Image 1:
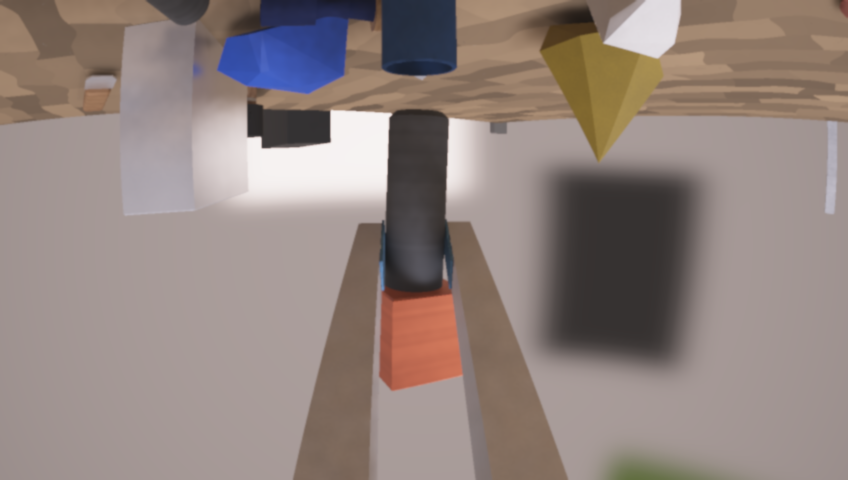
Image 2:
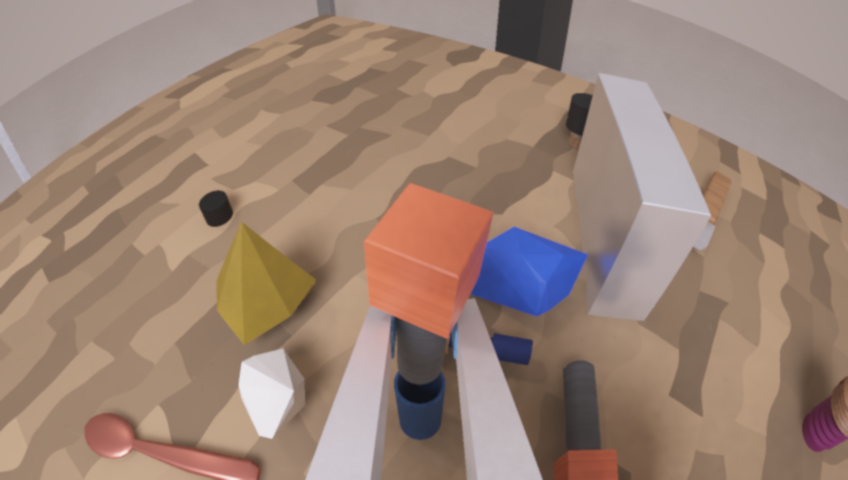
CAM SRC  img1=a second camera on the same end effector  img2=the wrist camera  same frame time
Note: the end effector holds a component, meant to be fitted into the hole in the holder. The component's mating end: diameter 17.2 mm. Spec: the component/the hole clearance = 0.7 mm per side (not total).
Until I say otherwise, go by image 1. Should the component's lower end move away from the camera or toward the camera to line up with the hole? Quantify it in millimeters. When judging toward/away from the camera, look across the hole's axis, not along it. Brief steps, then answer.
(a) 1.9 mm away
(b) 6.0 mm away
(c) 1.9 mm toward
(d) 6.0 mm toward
Image 1: tip at (419, 112), hole at (419, 68)
Image 2: tip at (419, 366), hole at (419, 383)
Let g be the gap along the axis, d the offset away from image 1's camera, and s the offset to the right in image 1
s ≈ -0.1 mm
In image 1 it looks 12.5 mm out along the axis: 0.98 g + 0.22 d = 12.5
In image 2 it looks 6.7 mm out along the axis: 0.4 g + 0.92 d - 0.02 s = 6.7
Solving: g = 12.3 mm, d = 1.9 mm
=> c
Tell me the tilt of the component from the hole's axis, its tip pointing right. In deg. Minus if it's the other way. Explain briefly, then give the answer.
Tip at (419, 112)
50 mm back along its center line: (413, 284)
If it were straight, that would be at (420, 283)
The difference has a component of 7.5 px left
At about 3.37 px/mm, that's 7.5 / 3.37 = 2.2 mm
Its tail end leans asin(2.2 / 50) = 3° that way, so its tip points right
=> 3
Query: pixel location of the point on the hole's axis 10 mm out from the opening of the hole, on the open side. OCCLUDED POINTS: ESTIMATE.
(419, 103)
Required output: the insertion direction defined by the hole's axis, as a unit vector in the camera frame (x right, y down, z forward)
[-0.01, -0.98, -0.18]
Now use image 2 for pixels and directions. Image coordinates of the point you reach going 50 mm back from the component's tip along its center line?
(426, 291)
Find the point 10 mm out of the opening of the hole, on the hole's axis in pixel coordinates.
(419, 372)
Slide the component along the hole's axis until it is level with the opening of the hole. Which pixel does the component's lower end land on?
(419, 379)
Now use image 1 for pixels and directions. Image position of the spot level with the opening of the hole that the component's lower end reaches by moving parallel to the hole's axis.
(418, 70)
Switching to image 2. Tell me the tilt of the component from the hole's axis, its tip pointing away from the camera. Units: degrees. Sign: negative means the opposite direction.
0
